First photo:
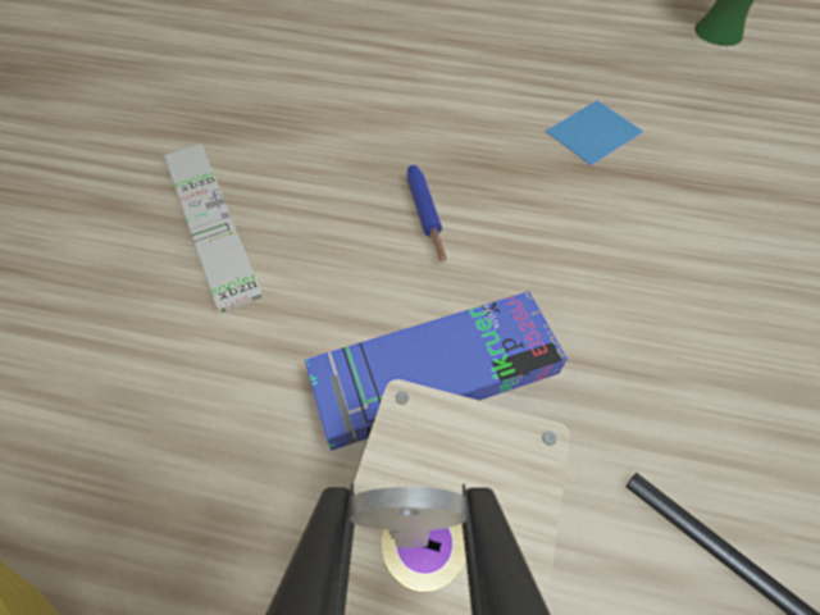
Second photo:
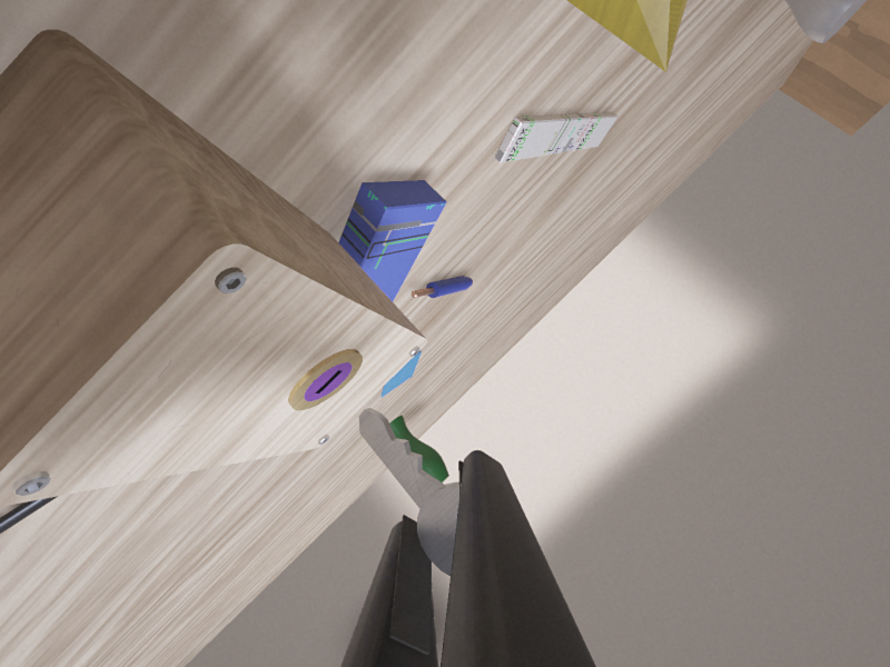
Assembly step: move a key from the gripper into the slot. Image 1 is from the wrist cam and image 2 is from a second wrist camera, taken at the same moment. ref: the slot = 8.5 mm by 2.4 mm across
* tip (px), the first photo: [408, 542]
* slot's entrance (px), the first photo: [424, 542]
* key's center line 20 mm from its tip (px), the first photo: [408, 526]
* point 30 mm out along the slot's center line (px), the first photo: [428, 518]
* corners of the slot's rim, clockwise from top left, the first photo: [409, 532], [442, 542], [439, 553], [406, 542]
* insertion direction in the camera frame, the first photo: [0.00, 0.54, 0.84]
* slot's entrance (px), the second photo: [328, 382]
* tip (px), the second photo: [364, 411]
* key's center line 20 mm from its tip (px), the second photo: [418, 478]
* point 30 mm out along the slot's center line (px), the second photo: [403, 475]
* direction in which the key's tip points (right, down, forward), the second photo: [-0.66, -0.70, 0.27]
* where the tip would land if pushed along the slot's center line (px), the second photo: [332, 372]
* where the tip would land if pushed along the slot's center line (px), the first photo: [408, 551]
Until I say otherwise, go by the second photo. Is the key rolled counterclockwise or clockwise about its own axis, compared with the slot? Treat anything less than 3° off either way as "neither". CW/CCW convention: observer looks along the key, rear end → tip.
counterclockwise
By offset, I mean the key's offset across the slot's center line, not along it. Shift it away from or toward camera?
Away
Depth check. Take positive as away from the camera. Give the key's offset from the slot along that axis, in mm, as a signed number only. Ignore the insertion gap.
-4.0
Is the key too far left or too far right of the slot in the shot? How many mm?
Right, 2.2 mm
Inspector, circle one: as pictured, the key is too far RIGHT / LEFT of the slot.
Right
